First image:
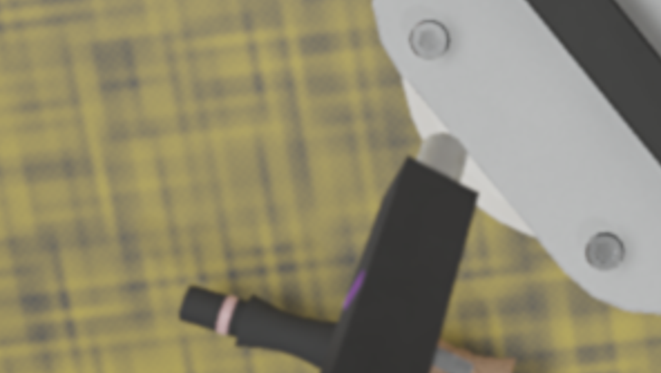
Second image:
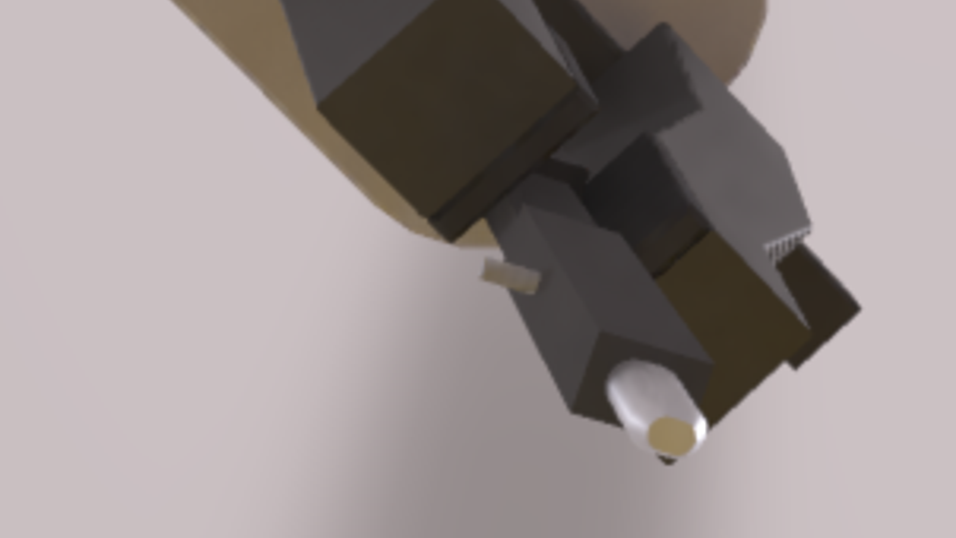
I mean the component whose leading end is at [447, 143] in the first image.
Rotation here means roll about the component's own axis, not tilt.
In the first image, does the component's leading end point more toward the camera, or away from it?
Away

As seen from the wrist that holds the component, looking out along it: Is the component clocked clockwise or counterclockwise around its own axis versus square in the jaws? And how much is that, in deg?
Clockwise, 28.2°

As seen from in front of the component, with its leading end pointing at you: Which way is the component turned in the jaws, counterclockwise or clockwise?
Counterclockwise
